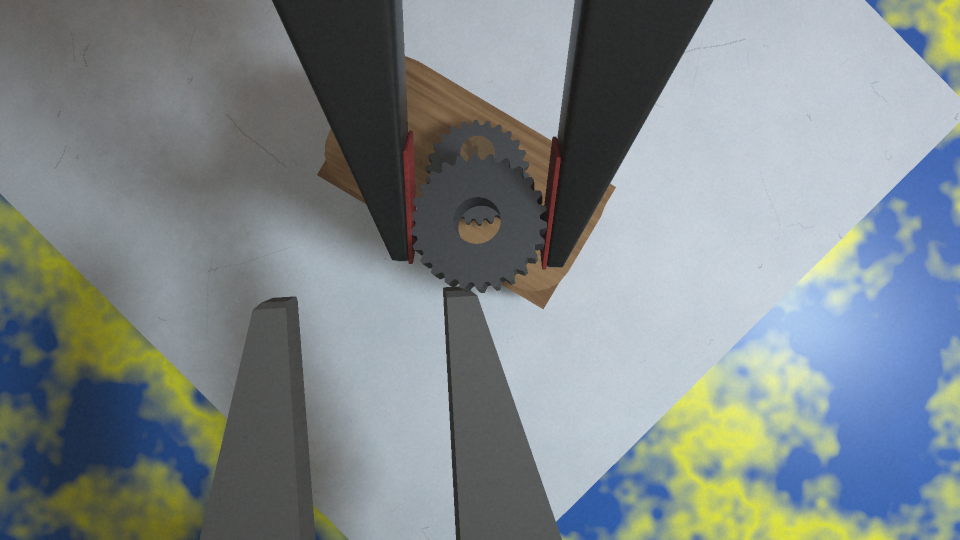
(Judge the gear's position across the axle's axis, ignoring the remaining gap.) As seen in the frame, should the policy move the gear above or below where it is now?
Above
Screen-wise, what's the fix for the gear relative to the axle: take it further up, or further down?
Take it further up on the screen.
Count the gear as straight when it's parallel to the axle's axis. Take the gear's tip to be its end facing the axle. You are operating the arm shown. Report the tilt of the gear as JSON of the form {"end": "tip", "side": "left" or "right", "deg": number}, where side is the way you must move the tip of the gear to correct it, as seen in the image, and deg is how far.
{"end": "tip", "side": "left", "deg": 6.3}
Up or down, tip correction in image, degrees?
Up 8.5°
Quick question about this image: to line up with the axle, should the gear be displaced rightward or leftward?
It should be displaced leftward.
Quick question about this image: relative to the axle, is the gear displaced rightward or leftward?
It's displaced rightward.
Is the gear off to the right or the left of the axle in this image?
The right
